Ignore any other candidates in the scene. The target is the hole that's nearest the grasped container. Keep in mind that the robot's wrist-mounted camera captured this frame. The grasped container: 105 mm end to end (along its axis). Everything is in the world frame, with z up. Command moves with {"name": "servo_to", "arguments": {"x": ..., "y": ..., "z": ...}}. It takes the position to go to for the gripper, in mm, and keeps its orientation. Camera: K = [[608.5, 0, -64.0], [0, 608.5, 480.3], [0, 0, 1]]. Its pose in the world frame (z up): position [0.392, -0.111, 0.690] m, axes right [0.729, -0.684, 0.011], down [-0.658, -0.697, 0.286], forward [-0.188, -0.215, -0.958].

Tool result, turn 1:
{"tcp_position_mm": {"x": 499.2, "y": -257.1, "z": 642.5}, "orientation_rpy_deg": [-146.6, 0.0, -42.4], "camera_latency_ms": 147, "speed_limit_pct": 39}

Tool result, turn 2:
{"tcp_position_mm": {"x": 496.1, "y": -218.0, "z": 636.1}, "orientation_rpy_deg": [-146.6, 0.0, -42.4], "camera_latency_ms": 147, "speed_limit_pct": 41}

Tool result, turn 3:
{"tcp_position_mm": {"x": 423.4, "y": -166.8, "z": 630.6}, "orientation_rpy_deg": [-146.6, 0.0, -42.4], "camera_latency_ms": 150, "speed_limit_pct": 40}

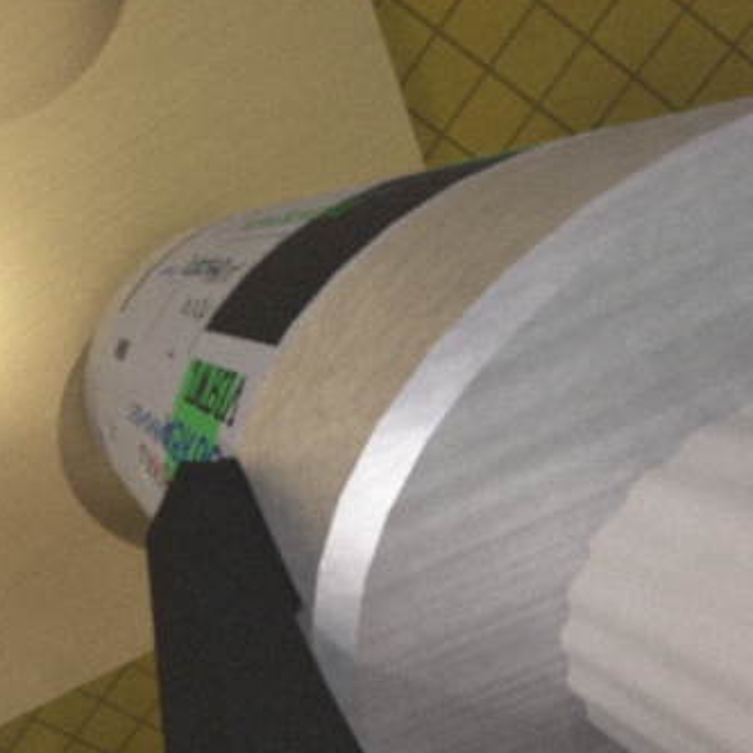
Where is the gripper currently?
{"x": 423.4, "y": -166.8, "z": 630.6}

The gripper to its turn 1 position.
{"name": "servo_to", "arguments": {"x": 499.2, "y": -257.1, "z": 642.5}}

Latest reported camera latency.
150 ms
